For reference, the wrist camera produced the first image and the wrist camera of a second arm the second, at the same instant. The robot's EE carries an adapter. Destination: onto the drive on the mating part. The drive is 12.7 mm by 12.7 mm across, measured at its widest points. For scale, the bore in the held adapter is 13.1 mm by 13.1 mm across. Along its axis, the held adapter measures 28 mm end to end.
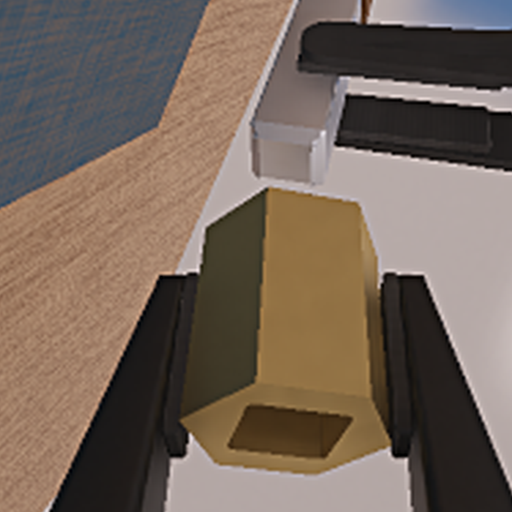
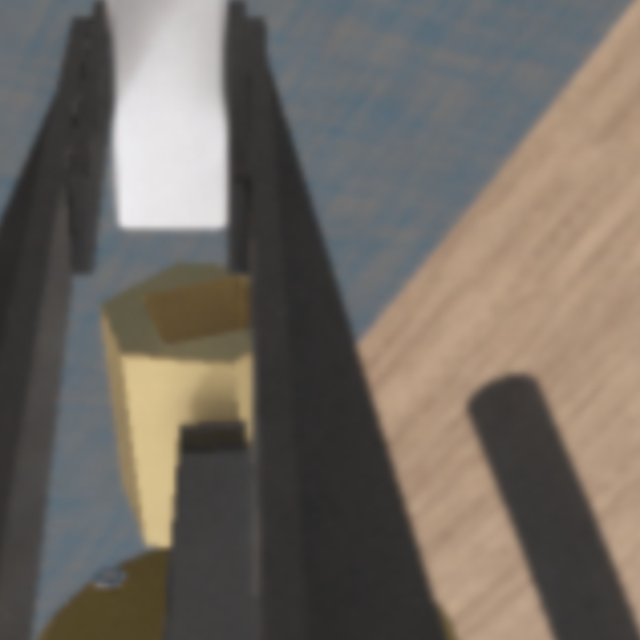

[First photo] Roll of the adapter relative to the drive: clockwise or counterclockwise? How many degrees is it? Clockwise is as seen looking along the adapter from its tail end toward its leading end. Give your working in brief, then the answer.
Across its leading end, its midline runs from (211, 226) to (371, 253)
Matched to the drive, that would run from (210, 240) to (376, 240)
So it's rolled about 16° clockwise
Answer: 16° clockwise
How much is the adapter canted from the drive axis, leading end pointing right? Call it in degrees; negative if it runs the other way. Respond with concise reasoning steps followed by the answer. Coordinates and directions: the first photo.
Leading end at (293, 240)
20 mm back along its center line: (290, 369)
If it were straight, that would be at (260, 360)
The difference has a component of 30.6 px right
At about 7.66 px/mm, that's 30.6 / 7.66 = 4.0 mm
Its tail end leans asin(4.0 / 20) = 12° that way, so its leading end points left
Answer: -12
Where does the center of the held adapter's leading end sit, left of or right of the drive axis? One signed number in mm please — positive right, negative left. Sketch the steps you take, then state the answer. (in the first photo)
Leading end at (293, 240), drive at (285, 161)
Gap along the axis ≈ 12.5 mm
Pushed straight on, it lands at (308, 180)
Its miss has a component of 27.9 px right
Scale that way ≈ 6.04 px/mm
Offset = 27.9 / 6.04 = 4.6 mm
Answer: +4.6
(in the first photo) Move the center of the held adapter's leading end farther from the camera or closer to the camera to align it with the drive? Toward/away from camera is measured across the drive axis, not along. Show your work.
The first photo: leading end at (293, 240), drive at (285, 161)
The second photo: leading end at (204, 309), drive at (173, 206)
Let g be the gap along the axis, d the offset away from the first photo's camera, and s the offset to the right in the first photo
s ≈ 4.6 mm
In the first photo it looks 10.9 mm out along the axis: 0.72 g + 0.69 d - 0.02 s = 10.9
In the second photo it looks 3.4 mm across the axis (right is positive): 0.99 d + 0.16 s = 3.4
Solving: g = 12.7 mm, d = 2.7 mm
Answer: closer
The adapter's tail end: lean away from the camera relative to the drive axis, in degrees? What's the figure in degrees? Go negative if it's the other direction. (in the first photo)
+2
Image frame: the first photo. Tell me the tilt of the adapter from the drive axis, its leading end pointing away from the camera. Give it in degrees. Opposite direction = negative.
-2
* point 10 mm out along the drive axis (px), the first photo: (271, 207)
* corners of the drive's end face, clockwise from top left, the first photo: (253, 134), (317, 142), (316, 188), (255, 179)
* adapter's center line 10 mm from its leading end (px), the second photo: (211, 379)
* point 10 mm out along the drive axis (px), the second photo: (175, 272)
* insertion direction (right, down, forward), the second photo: [0.00, -0.85, -0.53]
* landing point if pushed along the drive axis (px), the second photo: (203, 227)
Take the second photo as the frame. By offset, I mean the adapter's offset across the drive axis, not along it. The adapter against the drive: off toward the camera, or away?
toward the camera
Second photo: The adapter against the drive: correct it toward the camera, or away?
away
